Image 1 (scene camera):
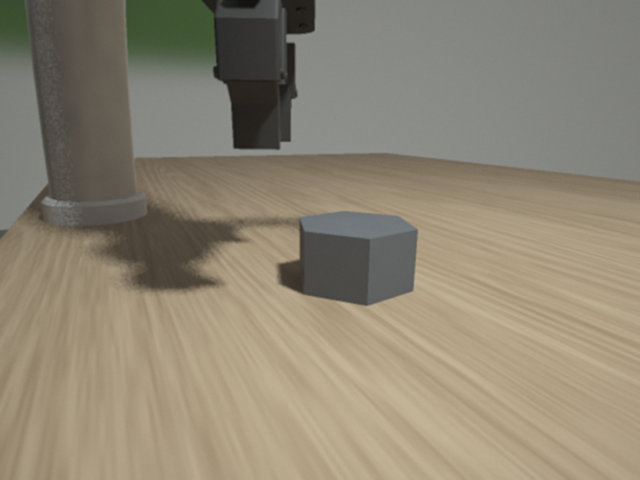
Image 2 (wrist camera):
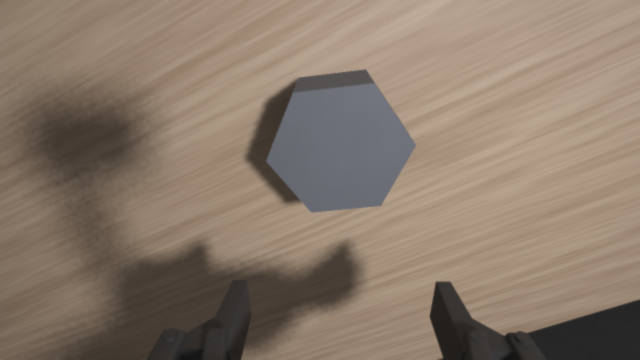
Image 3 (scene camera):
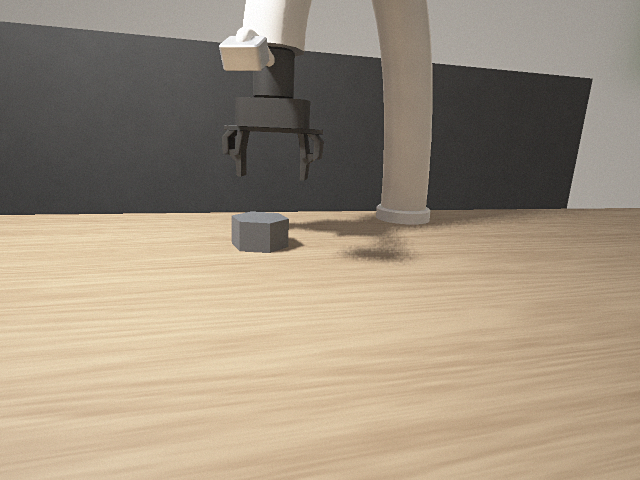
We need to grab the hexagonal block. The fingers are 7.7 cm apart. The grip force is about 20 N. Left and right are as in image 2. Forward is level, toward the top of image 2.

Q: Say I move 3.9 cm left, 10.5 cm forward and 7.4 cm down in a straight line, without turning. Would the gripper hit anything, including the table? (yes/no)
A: yes
